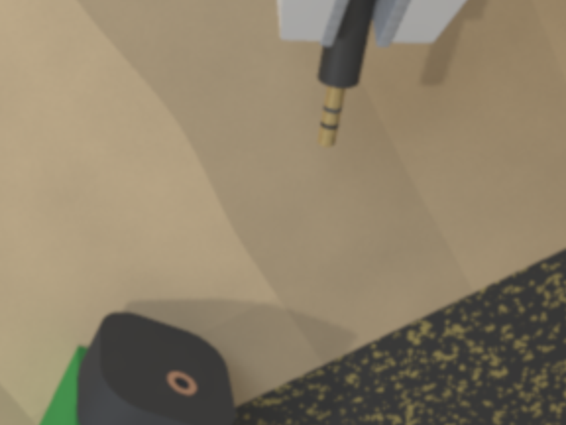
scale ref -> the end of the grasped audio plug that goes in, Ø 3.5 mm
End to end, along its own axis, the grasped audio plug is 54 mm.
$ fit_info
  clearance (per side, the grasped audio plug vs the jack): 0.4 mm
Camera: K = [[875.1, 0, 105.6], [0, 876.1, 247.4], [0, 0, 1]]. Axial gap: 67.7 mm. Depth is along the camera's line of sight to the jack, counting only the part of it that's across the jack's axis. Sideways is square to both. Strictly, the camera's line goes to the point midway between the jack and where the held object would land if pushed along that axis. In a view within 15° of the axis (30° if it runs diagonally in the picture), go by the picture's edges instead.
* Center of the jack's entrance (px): (181, 383)
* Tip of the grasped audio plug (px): (325, 144)
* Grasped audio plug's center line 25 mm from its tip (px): (348, 23)
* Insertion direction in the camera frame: [-0.38, 0.79, 0.48]
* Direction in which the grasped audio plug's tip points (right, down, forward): [-0.02, 0.80, 0.59]
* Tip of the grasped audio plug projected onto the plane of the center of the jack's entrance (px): (182, 388)
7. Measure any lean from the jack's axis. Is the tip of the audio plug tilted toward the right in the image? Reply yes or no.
yes
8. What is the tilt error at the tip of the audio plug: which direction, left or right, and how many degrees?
Right, 17°
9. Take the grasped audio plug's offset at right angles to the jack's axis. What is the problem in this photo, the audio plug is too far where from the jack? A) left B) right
B
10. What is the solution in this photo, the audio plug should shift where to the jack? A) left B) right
A
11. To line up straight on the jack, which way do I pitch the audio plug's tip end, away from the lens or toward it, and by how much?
Toward the lens, 14°
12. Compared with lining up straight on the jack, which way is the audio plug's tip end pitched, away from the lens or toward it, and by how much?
Away from the lens, 14°
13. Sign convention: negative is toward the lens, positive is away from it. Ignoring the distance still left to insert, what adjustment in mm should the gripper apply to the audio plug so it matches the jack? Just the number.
1.8
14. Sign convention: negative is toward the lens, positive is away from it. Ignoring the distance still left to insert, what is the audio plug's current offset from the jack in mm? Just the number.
-1.8
